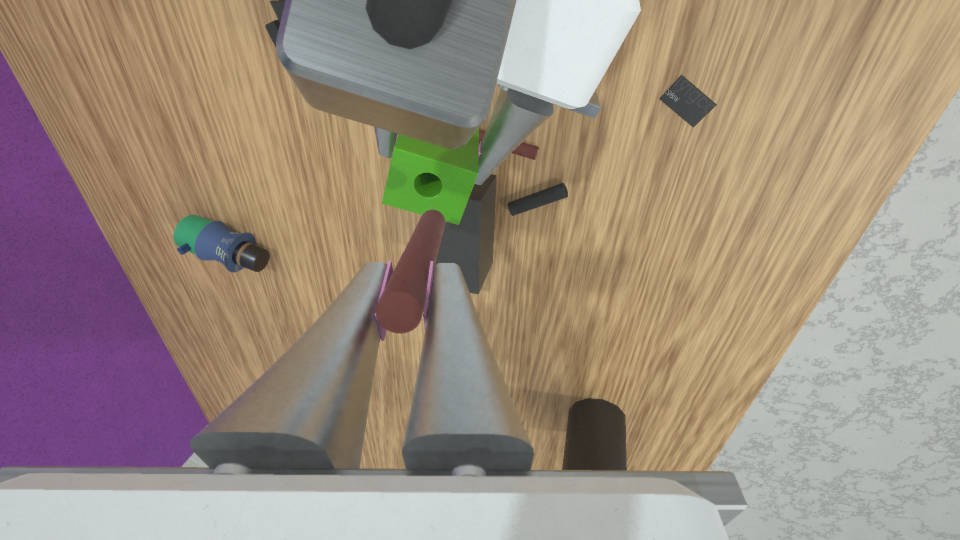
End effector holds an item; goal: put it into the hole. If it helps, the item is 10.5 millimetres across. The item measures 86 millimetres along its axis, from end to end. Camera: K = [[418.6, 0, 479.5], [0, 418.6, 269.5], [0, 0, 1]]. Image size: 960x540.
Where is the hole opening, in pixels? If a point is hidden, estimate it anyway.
(427, 185)
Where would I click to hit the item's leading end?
(432, 221)
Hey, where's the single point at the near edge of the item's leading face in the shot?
(435, 209)
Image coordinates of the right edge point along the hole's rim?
(441, 188)
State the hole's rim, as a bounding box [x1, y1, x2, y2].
[413, 173, 441, 197]
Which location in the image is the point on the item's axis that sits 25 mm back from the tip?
(426, 238)
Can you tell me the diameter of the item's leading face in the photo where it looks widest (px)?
25
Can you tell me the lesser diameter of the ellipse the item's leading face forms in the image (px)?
24
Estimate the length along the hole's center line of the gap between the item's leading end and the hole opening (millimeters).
26.5
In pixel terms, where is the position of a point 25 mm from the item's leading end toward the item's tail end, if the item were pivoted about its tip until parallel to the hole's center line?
(427, 261)
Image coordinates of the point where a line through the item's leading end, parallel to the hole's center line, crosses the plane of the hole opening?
(437, 188)
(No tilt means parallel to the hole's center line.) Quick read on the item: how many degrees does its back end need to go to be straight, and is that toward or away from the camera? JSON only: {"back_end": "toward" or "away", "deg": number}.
{"back_end": "away", "deg": 22}
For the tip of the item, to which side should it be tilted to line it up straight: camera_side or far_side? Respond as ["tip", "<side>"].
["tip", "camera_side"]
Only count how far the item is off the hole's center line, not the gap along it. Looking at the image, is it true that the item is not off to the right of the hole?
No
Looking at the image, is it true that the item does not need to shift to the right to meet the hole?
Yes
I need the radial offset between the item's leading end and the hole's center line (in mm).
4.7
